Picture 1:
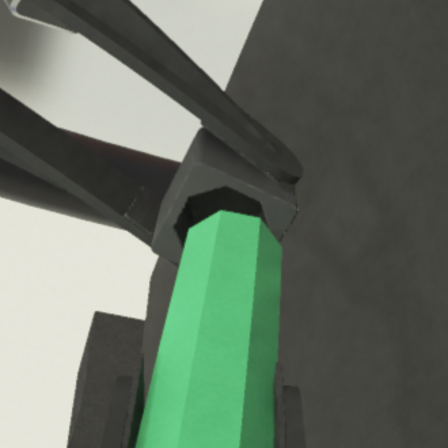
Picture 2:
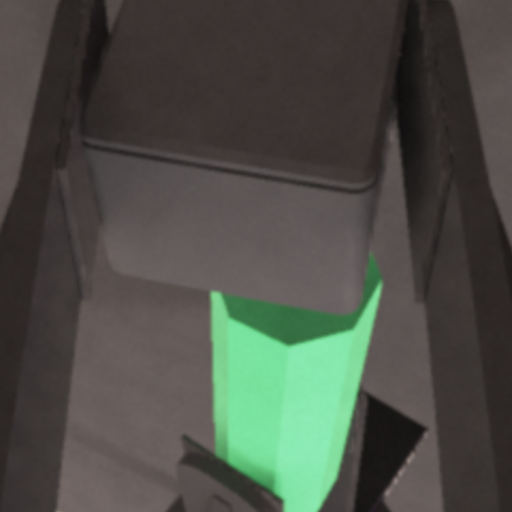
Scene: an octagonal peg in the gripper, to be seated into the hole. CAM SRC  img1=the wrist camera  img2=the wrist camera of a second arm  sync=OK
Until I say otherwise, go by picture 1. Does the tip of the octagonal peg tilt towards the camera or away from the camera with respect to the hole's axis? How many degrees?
towards, 0.7 degrees

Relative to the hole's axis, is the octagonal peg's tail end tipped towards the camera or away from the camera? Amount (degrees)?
away, 0.7 degrees

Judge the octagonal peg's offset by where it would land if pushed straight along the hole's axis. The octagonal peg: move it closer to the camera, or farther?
Farther

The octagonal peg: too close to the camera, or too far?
Too close

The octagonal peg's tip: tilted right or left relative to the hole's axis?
right

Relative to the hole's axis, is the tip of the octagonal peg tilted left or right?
right

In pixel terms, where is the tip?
[232, 254]

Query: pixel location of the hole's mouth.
[222, 230]

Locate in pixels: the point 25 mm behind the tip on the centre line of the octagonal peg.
[221, 328]

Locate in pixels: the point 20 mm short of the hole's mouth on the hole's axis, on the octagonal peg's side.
[219, 277]

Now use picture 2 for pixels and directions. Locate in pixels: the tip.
[296, 270]

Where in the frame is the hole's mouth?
[257, 190]

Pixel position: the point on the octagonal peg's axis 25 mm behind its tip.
[287, 365]

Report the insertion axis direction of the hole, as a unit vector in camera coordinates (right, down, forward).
[-0.03, -0.63, -0.77]

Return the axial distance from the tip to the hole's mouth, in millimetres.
17 mm

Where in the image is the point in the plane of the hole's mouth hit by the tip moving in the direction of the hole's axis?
[298, 192]

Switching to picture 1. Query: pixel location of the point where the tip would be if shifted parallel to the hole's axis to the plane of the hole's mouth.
[233, 216]
